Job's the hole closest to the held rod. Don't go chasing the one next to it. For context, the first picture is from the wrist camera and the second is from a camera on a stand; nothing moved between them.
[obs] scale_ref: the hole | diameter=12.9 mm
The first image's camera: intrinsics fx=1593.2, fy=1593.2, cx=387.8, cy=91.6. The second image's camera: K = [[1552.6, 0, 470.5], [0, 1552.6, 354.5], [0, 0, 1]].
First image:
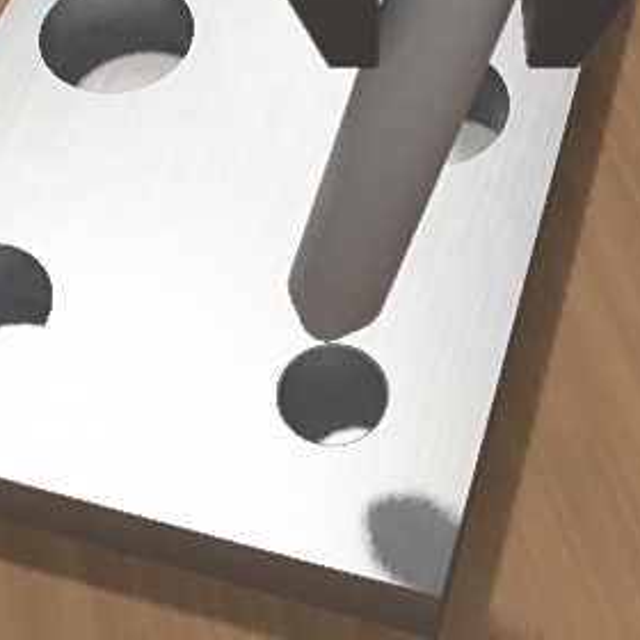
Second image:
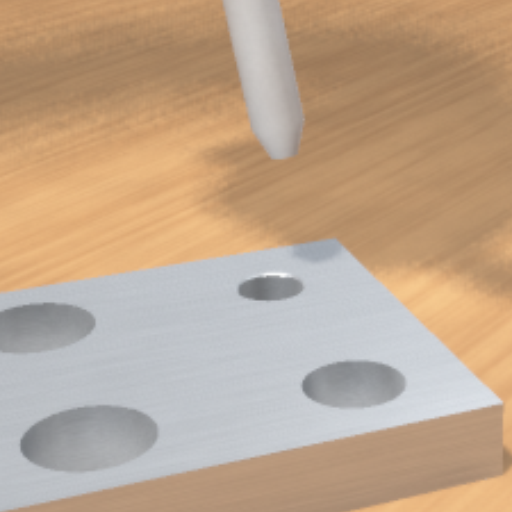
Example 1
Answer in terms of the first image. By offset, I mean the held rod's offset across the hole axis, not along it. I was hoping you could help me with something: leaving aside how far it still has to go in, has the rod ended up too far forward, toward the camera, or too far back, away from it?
forward
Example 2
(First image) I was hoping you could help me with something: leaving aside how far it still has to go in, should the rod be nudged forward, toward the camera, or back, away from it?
back
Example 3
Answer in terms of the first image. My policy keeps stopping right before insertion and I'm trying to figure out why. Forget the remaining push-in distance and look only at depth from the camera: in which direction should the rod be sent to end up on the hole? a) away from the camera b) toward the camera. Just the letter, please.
a
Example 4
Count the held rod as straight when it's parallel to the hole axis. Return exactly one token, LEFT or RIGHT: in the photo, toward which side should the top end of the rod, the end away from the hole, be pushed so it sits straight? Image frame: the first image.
LEFT
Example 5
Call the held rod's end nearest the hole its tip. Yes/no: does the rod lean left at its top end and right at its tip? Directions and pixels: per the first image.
no
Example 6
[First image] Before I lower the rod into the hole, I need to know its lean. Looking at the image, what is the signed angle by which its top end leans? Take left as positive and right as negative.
-14°
